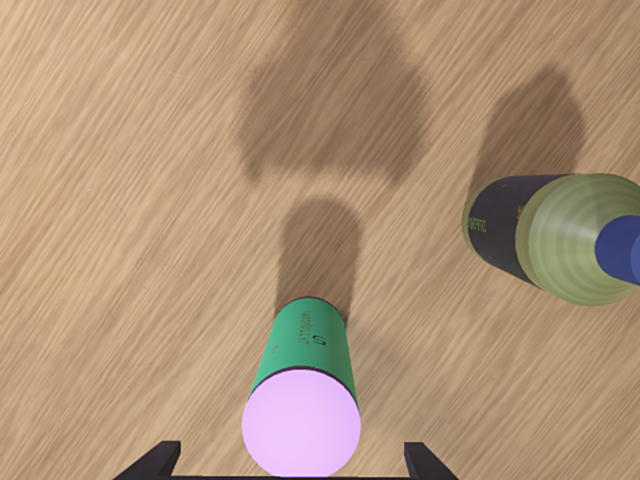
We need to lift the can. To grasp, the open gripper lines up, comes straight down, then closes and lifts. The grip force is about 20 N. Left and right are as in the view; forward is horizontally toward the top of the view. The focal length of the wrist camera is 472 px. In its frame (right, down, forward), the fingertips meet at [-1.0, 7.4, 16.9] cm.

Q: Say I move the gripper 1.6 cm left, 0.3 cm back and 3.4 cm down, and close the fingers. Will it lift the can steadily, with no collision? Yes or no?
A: No

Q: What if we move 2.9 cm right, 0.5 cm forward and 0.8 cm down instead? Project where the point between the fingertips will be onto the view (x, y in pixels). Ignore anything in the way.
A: [369, 422]

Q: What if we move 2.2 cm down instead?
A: [295, 416]

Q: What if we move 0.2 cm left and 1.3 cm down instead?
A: [288, 427]
